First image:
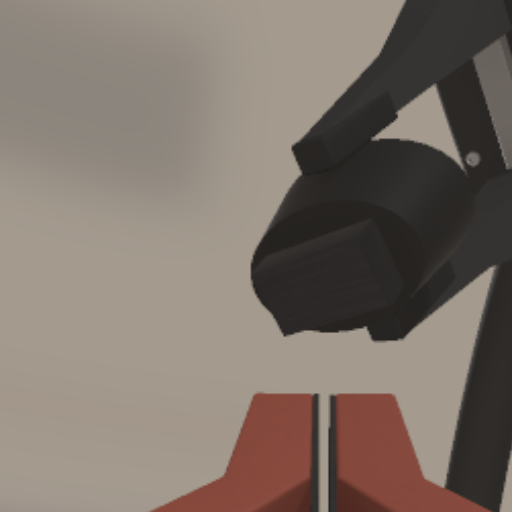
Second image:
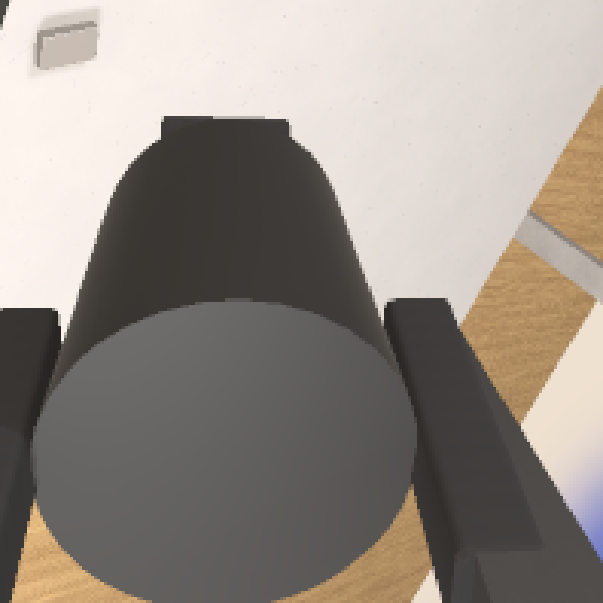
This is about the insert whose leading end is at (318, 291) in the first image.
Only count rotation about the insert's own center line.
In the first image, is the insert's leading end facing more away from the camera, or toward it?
Toward

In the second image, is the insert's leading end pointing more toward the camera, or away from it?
Away

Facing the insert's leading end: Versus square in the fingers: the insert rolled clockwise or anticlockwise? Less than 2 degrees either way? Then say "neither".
Anticlockwise

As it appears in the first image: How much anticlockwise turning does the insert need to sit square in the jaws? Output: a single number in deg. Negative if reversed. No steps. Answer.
-3
